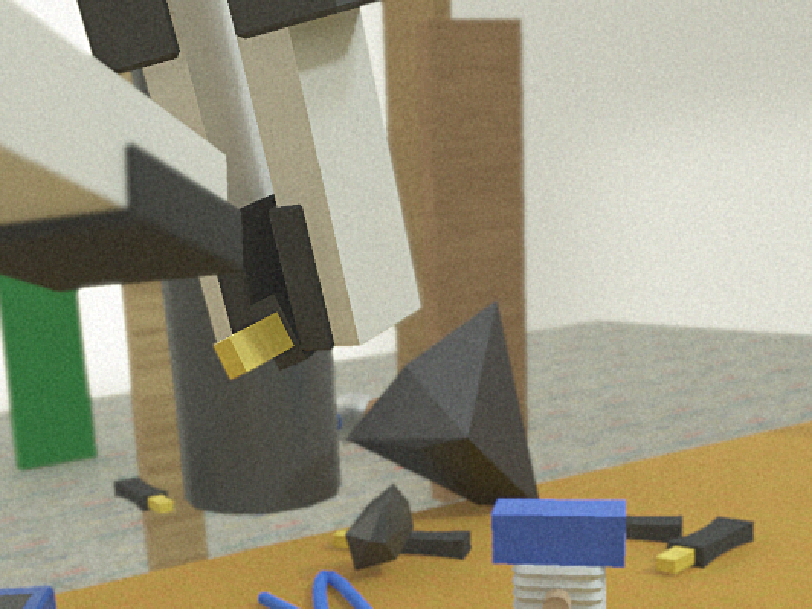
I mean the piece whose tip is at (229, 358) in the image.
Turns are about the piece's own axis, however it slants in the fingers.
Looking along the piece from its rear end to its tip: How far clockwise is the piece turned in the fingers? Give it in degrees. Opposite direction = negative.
18
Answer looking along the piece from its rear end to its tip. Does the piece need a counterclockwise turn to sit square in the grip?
Yes
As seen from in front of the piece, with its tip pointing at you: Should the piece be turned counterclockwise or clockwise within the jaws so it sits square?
Clockwise
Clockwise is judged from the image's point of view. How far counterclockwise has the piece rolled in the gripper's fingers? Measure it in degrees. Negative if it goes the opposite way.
18
